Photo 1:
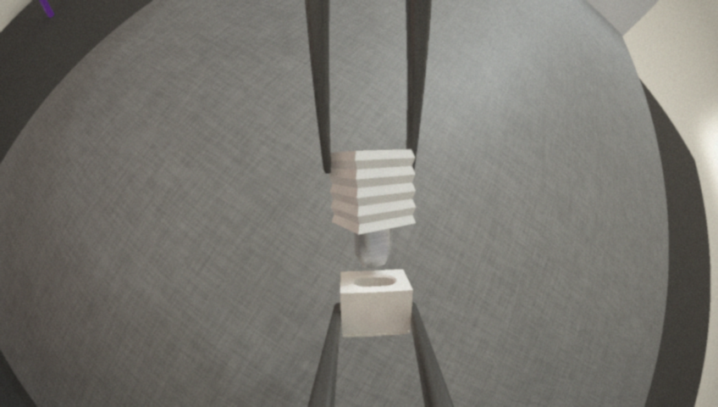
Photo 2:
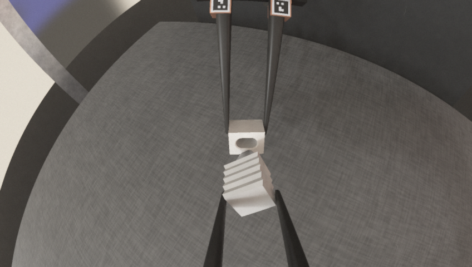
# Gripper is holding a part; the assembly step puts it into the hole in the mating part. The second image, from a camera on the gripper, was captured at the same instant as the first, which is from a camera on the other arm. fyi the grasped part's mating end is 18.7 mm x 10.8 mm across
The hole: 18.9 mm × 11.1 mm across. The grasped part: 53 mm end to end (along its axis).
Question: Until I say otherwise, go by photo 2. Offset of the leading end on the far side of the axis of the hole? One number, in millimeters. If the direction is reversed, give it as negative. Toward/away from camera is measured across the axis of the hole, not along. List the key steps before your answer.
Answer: Photo 2: leading end at [246, 154], hole at [246, 143]
Photo 1: leading end at [373, 264], hole at [374, 280]
Let g be the gap along the axis, d the offset away from photo 2's camera, and s the offset to the right in photo 2
s ≈ -0.8 mm
In photo 2 it looks 9.3 mm out along the axis: 0.58 g + 0.82 d = 9.3
In photo 1 it looks 7.9 mm out along the axis: 0.91 g + 0.42 d - 0.06 s = 7.9
Solving: g = 5.0 mm, d = 7.8 mm
Answer: 7.8

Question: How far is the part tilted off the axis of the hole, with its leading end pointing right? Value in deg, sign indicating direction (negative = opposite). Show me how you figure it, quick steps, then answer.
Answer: Leading end at [246, 154]
50 mm back along its center line: [250, 198]
If it were straight, that would be at [248, 199]
The difference has a component of 2.2 px right
At about 1.45 px/mm, that's 2.2 / 1.45 = 1.5 mm
Its rear end leans asin(1.5 / 50) = 2° that way, so its leading end points left
Answer: -2

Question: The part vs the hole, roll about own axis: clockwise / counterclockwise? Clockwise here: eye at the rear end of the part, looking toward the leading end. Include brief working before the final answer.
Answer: Across its leading end, its midline runs from [240, 156] to [252, 151]
Matched to the hole, that would run from [239, 154] to [253, 153]
So it's rolled about 26° counterclockwise
Answer: Counterclockwise

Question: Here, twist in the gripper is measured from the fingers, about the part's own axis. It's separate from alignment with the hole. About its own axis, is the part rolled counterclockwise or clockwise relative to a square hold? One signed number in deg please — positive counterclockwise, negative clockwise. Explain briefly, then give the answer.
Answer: Across its leading end, its midline runs from [240, 156] to [252, 151]
Square in the fingers, that would run from [239, 154] to [253, 153]
So it's rolled about 26° counterclockwise
Answer: 26
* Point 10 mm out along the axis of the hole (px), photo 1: [374, 260]
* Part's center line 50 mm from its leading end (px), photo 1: [370, 158]
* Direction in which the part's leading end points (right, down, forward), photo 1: [0.04, 0.98, 0.19]
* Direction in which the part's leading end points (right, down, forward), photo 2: [-0.03, -0.55, 0.84]
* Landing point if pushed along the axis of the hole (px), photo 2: [246, 150]
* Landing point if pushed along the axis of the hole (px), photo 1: [373, 273]
